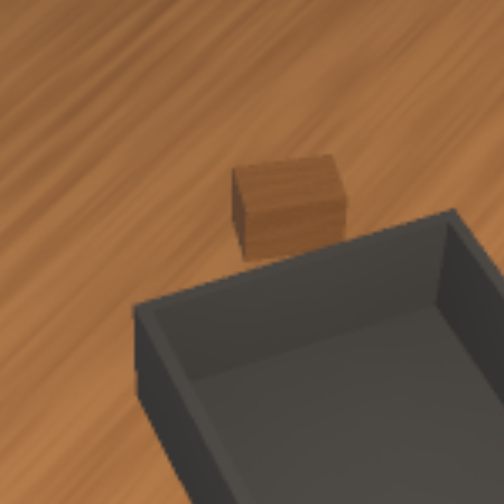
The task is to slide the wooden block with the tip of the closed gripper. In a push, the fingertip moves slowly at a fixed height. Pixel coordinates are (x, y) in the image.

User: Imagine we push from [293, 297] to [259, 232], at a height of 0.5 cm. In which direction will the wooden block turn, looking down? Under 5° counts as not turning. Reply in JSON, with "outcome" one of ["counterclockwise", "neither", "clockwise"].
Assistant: {"outcome": "clockwise"}
